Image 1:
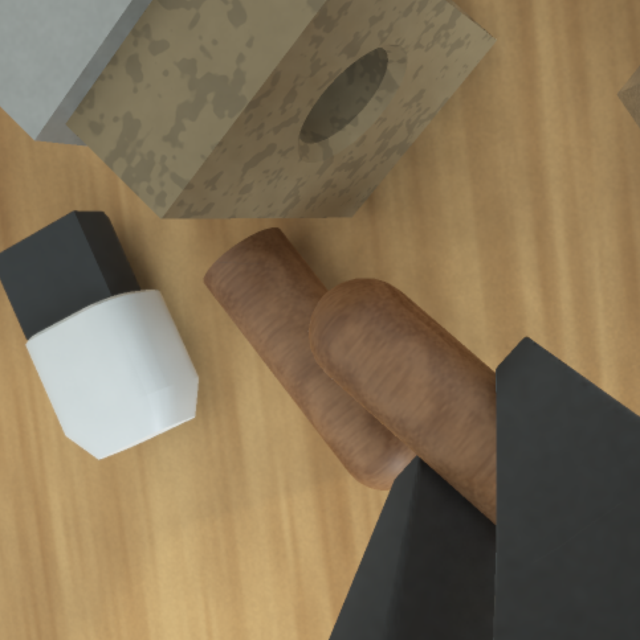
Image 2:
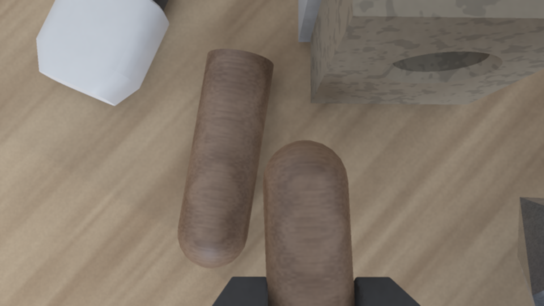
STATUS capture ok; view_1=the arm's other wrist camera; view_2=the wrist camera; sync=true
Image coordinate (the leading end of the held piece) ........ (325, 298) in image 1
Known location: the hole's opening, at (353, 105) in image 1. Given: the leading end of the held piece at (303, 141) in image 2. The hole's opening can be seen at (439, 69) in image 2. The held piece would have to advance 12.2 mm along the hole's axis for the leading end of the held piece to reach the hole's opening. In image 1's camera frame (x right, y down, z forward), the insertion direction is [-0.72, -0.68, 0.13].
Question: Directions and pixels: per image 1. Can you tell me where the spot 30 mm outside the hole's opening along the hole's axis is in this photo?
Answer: (522, 261)

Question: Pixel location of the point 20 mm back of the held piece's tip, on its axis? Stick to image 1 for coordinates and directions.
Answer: (433, 392)

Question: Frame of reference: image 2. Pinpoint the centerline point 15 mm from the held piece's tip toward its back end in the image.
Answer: (307, 225)

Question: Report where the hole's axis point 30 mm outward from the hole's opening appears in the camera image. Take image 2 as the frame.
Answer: (445, 244)

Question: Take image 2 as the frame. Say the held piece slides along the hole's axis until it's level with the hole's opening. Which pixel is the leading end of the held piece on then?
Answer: (303, 74)

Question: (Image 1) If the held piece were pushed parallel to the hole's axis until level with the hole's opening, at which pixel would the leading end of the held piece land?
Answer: (264, 238)

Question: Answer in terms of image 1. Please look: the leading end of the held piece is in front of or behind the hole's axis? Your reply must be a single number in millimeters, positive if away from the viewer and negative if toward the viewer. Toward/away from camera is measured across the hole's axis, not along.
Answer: 11

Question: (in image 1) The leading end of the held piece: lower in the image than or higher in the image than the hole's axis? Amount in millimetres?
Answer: lower, 21 mm

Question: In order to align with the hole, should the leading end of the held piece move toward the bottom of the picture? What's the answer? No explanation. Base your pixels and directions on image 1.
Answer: no

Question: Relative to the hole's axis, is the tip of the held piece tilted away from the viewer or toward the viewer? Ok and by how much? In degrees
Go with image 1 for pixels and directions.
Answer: toward, 0.3°

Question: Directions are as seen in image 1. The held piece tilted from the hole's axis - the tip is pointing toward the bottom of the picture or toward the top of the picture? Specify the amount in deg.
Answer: down, 2.8°

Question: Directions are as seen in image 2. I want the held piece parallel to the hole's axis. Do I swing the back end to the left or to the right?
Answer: left

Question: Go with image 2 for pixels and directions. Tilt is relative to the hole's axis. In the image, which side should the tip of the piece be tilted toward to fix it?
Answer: Right
